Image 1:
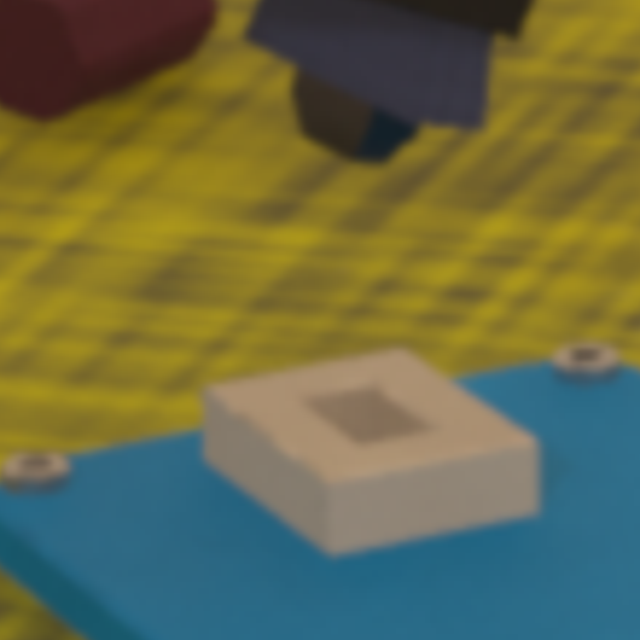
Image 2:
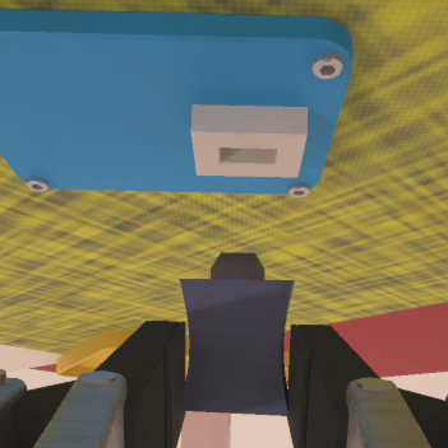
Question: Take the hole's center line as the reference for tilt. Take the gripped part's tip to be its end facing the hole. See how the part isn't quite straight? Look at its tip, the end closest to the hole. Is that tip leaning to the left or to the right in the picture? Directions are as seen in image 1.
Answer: Left
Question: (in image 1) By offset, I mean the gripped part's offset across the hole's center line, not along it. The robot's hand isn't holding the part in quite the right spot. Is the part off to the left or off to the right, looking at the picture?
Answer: It's off to the left.
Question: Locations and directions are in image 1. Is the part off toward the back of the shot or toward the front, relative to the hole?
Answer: Toward the front
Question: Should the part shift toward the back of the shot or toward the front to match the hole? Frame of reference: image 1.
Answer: Toward the back
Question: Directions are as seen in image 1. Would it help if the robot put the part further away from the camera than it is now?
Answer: Yes
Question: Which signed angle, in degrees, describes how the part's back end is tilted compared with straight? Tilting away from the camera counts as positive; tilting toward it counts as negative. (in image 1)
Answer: +8°
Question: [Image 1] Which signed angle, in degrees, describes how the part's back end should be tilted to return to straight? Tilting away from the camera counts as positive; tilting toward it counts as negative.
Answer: -8°
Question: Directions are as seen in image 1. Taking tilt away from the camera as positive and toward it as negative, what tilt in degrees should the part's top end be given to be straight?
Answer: -8°
